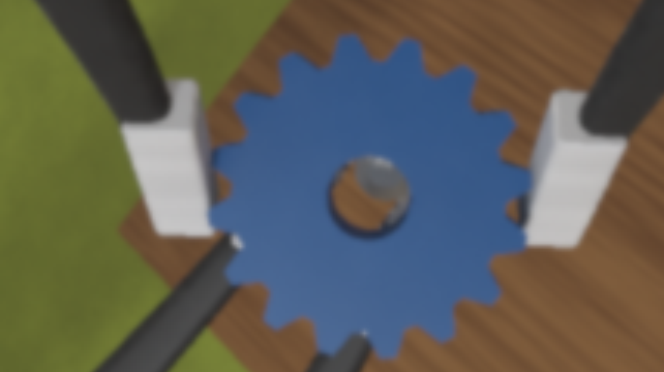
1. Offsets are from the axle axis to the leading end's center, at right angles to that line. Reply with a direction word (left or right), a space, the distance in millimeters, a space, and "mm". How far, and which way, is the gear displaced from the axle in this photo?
left 2.0 mm
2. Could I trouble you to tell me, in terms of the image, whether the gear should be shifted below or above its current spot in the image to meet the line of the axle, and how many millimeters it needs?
Above, 2.7 mm
